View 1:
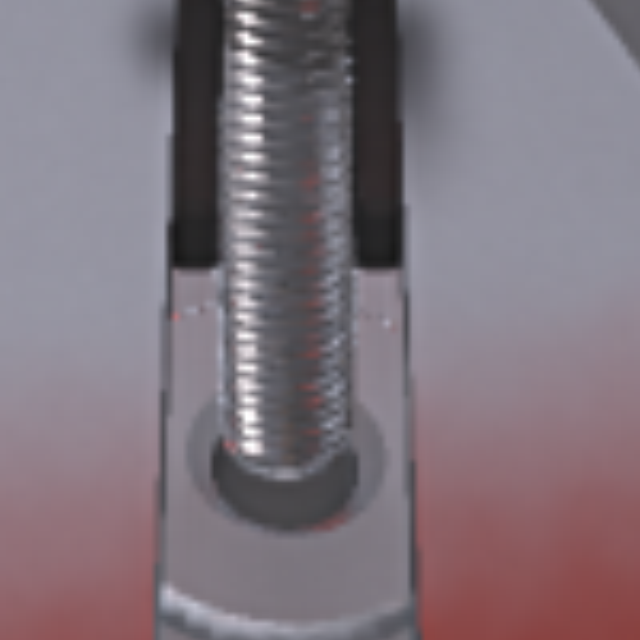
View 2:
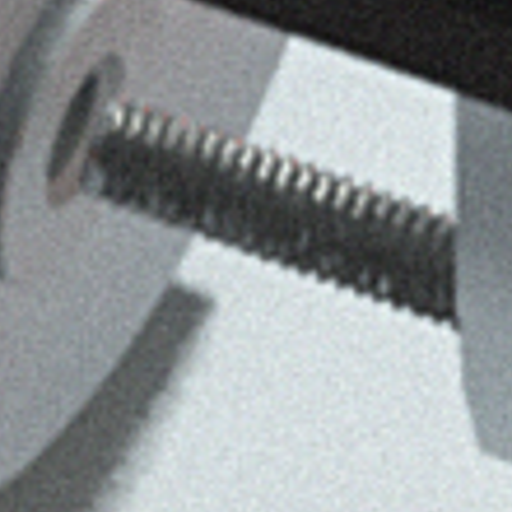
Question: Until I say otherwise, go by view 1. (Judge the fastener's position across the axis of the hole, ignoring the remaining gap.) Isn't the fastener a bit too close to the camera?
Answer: No

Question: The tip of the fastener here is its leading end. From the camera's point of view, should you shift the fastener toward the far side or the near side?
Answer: The near side

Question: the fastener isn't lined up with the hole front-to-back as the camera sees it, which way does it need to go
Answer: forward, toward the camera

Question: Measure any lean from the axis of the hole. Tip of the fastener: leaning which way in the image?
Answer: Right

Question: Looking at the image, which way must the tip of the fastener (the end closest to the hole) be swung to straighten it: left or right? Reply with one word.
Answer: left

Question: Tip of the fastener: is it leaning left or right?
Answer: Right.
